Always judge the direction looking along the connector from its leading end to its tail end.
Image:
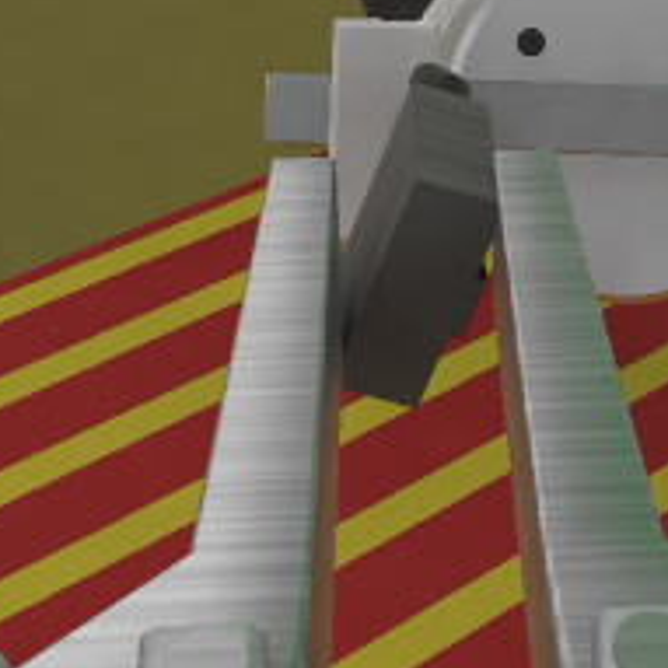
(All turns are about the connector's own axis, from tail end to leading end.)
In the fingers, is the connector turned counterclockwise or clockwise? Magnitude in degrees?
21° counterclockwise
